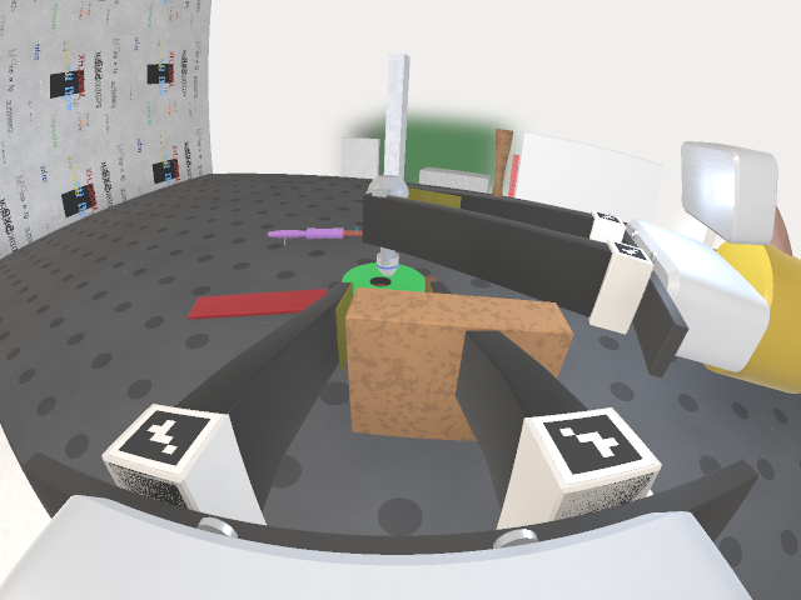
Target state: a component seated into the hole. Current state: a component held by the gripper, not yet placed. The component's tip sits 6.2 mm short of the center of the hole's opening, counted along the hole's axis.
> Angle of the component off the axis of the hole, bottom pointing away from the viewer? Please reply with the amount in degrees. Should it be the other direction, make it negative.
-2.2
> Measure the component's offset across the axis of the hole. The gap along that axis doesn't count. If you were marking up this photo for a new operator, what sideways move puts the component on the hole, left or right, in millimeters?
Left, 3.8 mm
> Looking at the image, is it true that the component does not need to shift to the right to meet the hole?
Yes
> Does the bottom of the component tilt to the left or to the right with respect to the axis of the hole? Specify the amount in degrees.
1.8 degrees right
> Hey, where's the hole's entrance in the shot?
[380, 281]
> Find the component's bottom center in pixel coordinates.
[387, 273]
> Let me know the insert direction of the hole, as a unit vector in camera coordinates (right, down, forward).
[-0.05, 0.87, 0.50]
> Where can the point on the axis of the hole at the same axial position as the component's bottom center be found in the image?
[380, 271]
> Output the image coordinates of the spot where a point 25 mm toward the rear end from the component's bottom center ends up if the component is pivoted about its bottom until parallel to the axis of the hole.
[389, 229]
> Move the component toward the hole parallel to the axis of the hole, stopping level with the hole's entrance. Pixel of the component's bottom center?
[387, 283]
